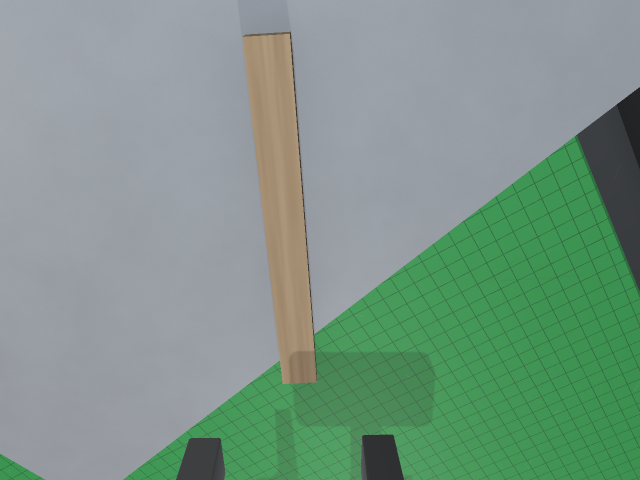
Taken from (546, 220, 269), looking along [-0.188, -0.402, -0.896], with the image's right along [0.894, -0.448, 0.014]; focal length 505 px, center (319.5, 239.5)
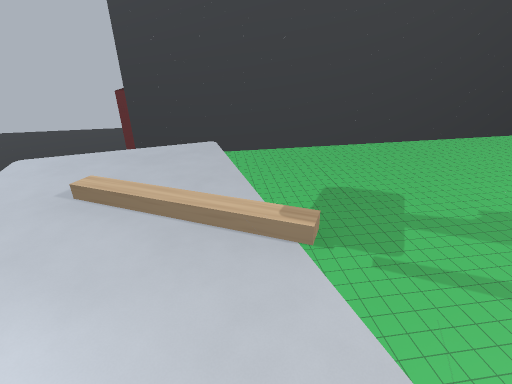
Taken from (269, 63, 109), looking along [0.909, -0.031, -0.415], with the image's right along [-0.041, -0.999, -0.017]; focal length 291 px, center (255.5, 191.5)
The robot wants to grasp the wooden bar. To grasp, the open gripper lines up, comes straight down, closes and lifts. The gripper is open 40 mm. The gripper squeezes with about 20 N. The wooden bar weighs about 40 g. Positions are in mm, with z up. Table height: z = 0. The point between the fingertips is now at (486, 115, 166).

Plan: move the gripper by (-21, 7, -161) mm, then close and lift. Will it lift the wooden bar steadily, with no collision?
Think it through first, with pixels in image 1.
Open fingertips: (229, 229) and (299, 228)
Their height above the table: 4 mm
Way in: a finger hits the wooden bar at (299, 223).
Answer: No
